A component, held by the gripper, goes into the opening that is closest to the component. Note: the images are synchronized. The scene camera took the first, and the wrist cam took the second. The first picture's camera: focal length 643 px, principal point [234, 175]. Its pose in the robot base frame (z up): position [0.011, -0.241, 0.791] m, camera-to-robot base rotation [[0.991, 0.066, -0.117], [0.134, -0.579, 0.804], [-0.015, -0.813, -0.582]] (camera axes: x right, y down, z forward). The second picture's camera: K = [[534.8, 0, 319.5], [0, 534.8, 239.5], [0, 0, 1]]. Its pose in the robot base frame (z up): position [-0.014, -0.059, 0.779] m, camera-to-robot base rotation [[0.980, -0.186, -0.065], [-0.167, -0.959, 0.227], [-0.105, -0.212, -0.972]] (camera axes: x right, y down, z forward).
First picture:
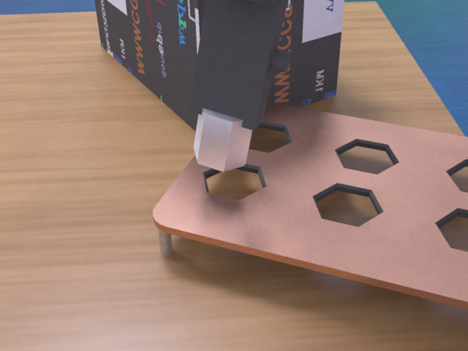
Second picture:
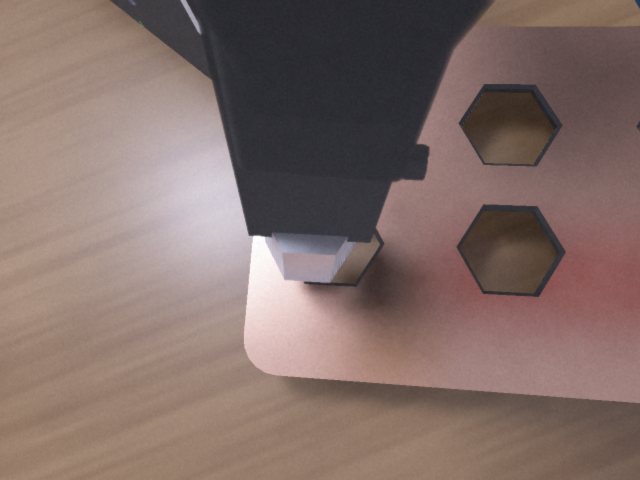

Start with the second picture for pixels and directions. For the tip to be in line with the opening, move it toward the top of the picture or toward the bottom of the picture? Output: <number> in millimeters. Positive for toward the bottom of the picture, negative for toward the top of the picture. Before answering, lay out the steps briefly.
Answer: Tip at [309, 246], opening at [333, 241]
Gap along the axis ≈ 12.2 mm
Pushed straight in, it lands at [314, 254]
Its miss has a component of 13.0 px toward the bottom of the picture
Scale that way ≈ 3.5 px/mm
Offset = 13.0 / 3.5 = 3.7 mm
Answer: -3.7
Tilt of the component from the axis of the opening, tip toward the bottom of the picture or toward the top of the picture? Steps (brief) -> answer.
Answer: Tip at [309, 246]
30 mm back along its center line: [312, 195]
If it were straight, that would be at [290, 216]
The difference has a component of 21.1 px toward the top of the picture
At about 4.72 px/mm, that's 21.1 / 4.72 = 4.5 mm
Its top leans asin(4.5 / 30) = 9° that way, so its tip points toward the bottom of the picture
Answer: Down
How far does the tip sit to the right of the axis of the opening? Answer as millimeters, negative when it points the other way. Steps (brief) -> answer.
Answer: Tip at [309, 246], opening at [333, 241]
Gap along the axis ≈ 12.2 mm
Pushed straight in, it lands at [314, 254]
Its miss has a component of 18.5 px to the left
Scale that way ≈ 3.55 px/mm
Offset = 18.5 / 3.55 = 5.2 mm
Answer: -5.2
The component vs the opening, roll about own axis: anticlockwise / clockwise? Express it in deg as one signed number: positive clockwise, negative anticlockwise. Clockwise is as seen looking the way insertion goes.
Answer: -2
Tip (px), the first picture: [218, 158]
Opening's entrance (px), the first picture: [234, 179]
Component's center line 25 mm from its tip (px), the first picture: [228, 101]
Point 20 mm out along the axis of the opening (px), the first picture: [233, 139]
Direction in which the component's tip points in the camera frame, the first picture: [-0.17, 0.86, 0.49]
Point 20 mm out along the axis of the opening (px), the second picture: [326, 224]
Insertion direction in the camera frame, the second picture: [0.11, 0.21, 0.97]
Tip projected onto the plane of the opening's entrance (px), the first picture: [219, 182]
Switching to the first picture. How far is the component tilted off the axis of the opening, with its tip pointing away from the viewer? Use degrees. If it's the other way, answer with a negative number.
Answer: -6
